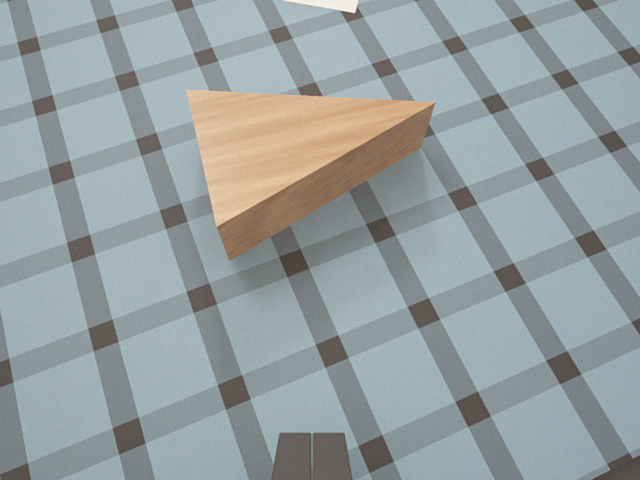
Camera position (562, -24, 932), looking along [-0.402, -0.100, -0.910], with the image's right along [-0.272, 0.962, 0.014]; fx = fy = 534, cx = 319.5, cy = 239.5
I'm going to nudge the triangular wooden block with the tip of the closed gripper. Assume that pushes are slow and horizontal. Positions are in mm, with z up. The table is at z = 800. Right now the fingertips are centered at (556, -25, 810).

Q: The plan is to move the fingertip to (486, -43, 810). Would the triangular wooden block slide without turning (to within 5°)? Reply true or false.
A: false

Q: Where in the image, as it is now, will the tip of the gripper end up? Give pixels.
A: (323, 162)

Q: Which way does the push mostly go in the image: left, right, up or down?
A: up

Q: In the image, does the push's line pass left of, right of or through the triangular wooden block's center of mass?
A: Right of it
